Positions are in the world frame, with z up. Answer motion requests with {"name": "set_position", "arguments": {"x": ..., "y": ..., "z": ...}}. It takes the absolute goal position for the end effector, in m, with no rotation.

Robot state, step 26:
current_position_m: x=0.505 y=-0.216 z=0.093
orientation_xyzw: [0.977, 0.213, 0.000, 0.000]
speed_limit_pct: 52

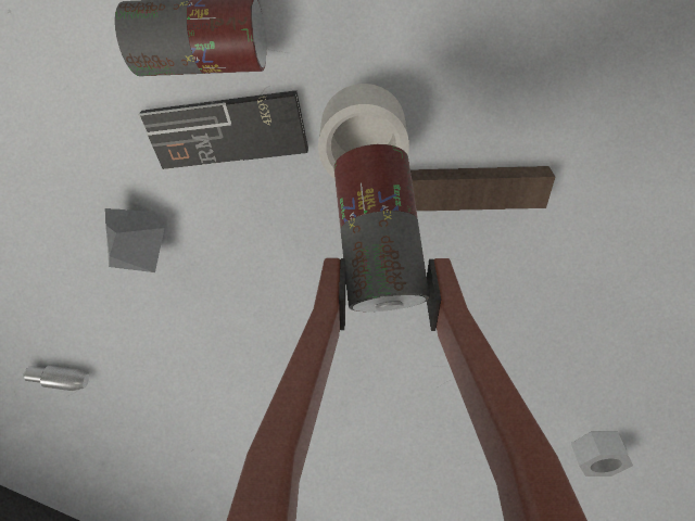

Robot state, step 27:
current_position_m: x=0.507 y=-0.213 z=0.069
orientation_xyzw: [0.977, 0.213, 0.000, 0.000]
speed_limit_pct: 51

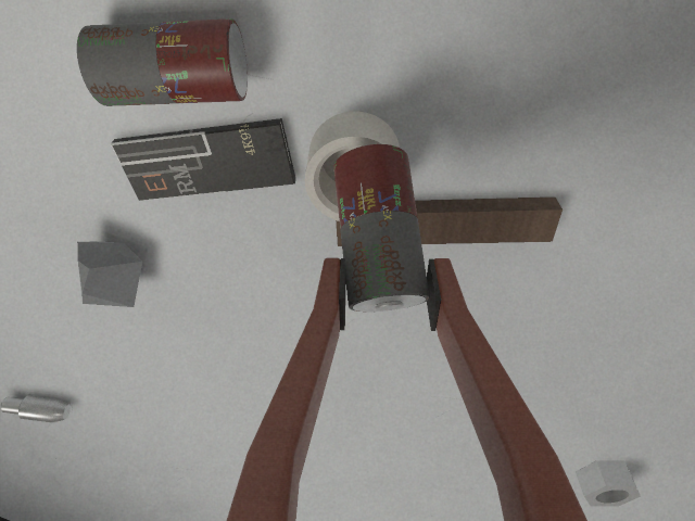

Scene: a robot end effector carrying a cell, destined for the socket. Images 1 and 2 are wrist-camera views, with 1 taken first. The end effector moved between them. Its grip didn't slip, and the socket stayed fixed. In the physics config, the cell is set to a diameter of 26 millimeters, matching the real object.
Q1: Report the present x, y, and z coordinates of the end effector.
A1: x=0.507 y=-0.213 z=0.069
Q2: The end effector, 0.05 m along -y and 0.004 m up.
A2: {"name": "set_position", "arguments": {"x": 0.507, "y": -0.263, "z": 0.073}}
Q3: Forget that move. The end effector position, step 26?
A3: x=0.505 y=-0.216 z=0.093
